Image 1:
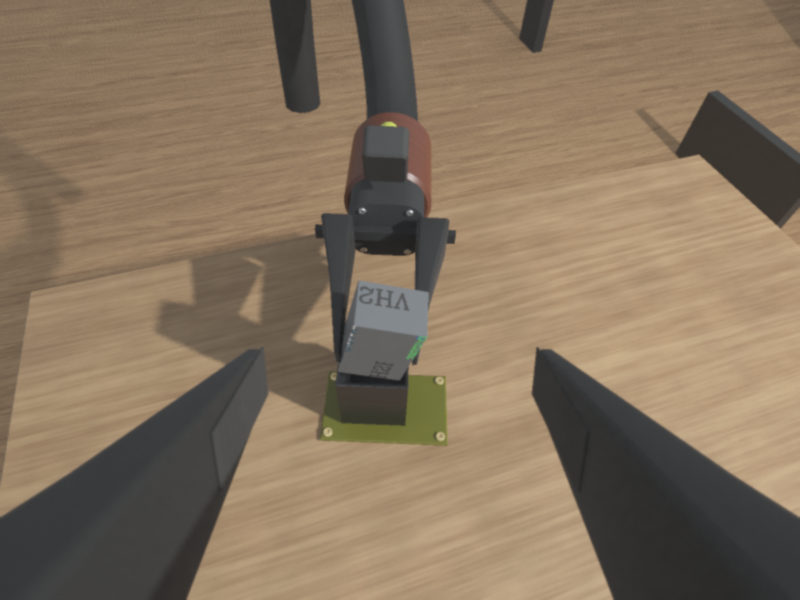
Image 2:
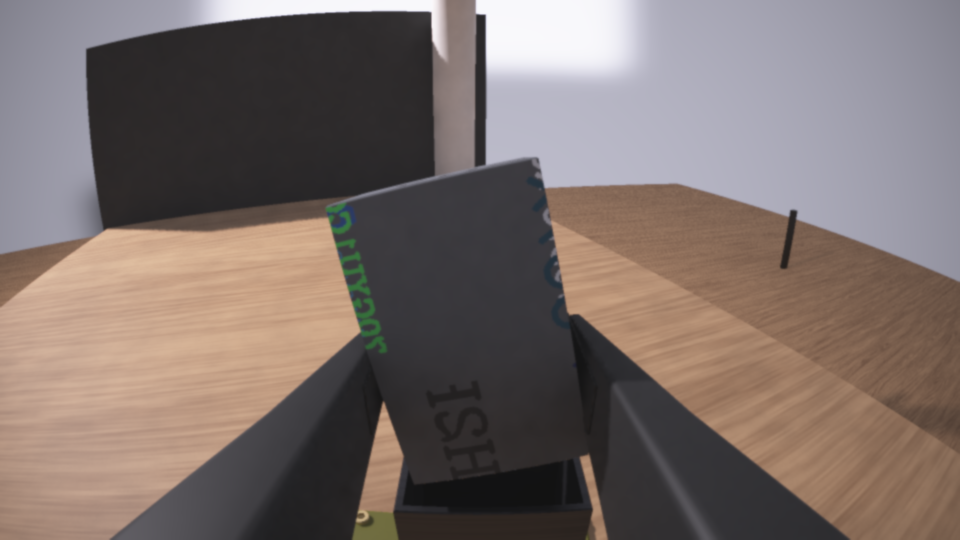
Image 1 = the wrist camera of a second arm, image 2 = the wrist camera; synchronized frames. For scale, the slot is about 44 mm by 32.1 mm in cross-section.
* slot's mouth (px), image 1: [373, 362]
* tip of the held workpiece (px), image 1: [370, 355]
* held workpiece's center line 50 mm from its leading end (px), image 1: [386, 321]
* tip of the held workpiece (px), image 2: [498, 437]
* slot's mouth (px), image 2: [492, 462]
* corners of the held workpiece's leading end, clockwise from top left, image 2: [428, 420], [568, 394], [588, 455], [414, 485]
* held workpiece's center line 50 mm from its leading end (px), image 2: [453, 248]
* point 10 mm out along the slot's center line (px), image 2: [492, 434]
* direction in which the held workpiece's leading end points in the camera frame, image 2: [0.21, 0.95, 0.23]
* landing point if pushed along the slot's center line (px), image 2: [498, 462]
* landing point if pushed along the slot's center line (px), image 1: [371, 362]
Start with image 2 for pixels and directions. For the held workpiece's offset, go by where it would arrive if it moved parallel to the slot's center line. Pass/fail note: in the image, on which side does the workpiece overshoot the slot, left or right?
Right
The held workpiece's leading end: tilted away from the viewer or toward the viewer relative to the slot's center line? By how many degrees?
toward, 6°
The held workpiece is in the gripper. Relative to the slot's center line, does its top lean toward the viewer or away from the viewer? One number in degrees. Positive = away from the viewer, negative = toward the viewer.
6
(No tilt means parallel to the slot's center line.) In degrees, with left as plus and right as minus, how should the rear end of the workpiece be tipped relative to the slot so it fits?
-13°
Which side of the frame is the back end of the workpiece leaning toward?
Left
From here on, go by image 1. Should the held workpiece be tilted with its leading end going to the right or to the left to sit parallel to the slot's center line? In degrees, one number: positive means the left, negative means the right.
-12
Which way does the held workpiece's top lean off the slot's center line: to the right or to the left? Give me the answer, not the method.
right
